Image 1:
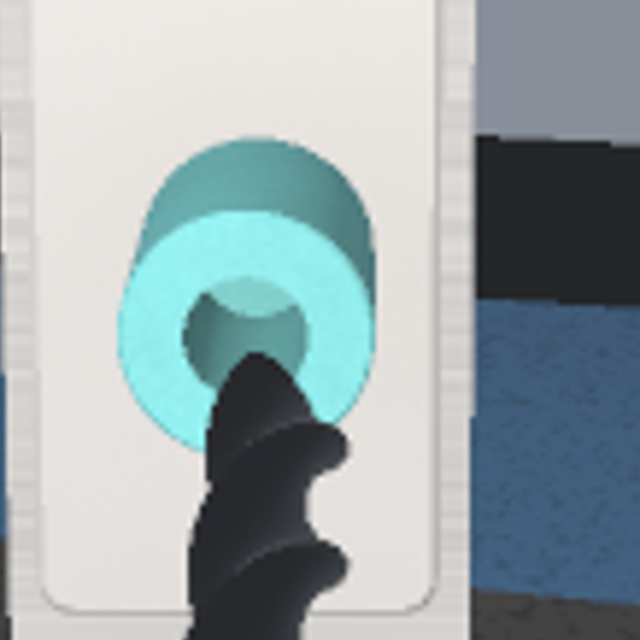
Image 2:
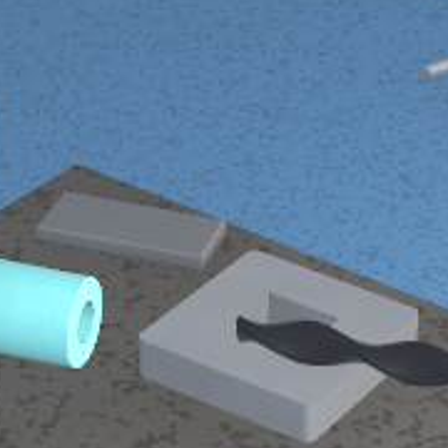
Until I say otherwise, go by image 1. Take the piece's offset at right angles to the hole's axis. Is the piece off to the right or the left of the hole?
It's off to the right.

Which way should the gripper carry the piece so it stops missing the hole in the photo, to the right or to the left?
It should carry it to the left.

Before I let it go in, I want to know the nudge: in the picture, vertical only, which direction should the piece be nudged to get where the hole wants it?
Down

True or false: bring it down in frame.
True
